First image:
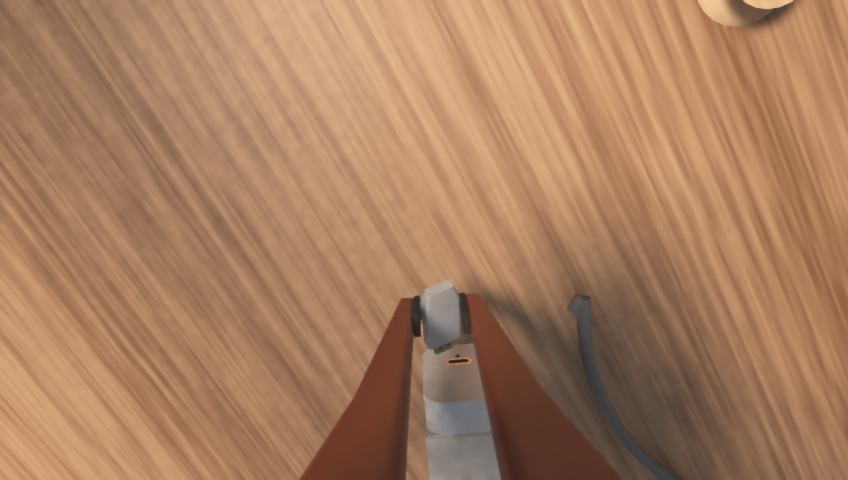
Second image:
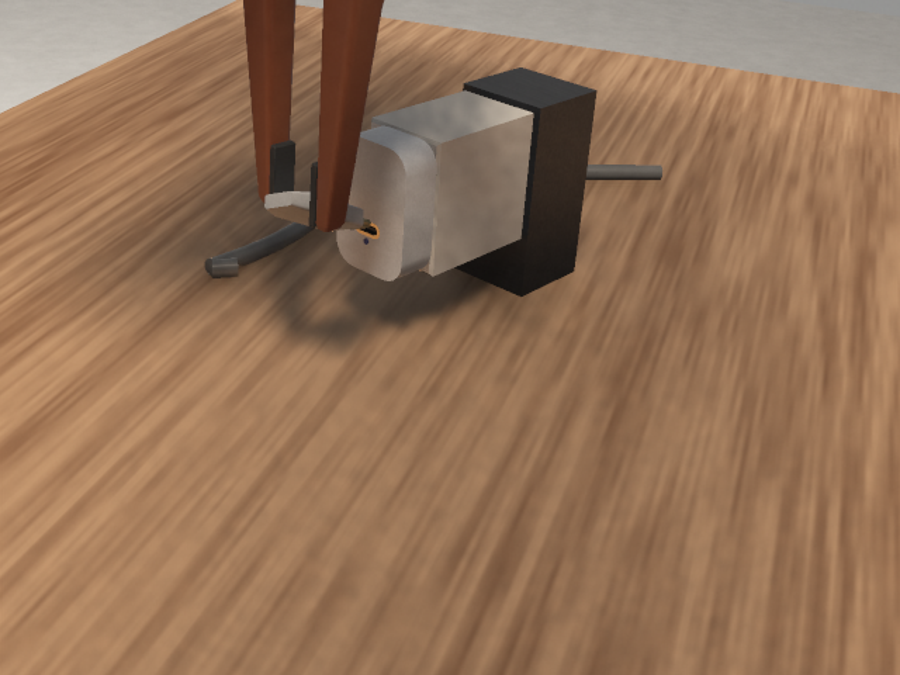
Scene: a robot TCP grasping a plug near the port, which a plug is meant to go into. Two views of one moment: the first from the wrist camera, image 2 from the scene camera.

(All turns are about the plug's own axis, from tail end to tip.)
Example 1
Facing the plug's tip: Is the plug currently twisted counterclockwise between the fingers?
No
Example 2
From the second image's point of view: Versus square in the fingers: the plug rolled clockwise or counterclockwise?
Counterclockwise
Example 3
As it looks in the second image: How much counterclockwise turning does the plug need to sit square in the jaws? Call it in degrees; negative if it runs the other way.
-25.2
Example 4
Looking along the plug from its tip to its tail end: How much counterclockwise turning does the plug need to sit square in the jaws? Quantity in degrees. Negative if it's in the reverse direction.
25.2
